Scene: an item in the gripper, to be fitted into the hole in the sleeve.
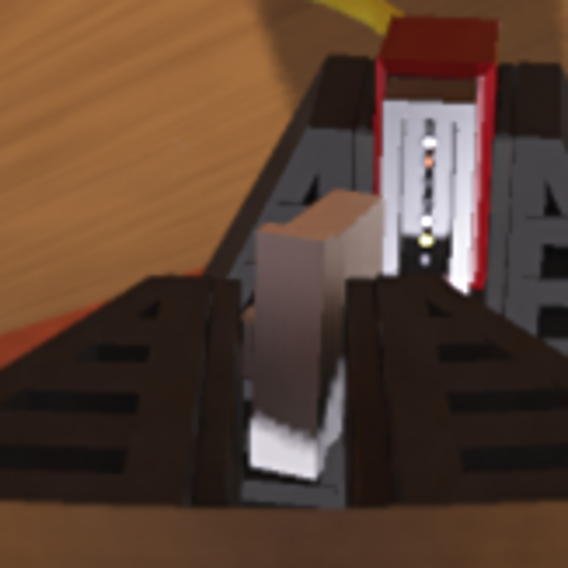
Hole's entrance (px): [426, 208]
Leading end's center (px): [355, 292]
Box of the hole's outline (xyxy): [395, 117, 457, 294]
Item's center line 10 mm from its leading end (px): [309, 336]
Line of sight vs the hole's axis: 24°
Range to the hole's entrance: 14.1 cm
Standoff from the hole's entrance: 21.9 mm
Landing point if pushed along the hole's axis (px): [383, 187]
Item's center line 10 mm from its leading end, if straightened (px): [339, 352]
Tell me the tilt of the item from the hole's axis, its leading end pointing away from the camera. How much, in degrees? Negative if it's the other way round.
+4
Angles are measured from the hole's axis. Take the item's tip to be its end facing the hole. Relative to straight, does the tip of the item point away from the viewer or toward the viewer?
away
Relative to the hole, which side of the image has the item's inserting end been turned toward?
Right
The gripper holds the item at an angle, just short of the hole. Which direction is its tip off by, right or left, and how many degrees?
Right, 14 degrees
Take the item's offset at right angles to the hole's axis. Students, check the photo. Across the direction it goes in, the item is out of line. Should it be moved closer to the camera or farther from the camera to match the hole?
Farther
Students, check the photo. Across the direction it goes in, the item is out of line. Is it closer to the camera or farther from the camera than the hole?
Closer
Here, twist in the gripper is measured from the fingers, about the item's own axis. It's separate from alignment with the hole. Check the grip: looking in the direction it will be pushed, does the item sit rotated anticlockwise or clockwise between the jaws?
It sits rotated clockwise between the jaws.
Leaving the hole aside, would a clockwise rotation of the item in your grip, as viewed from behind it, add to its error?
Yes
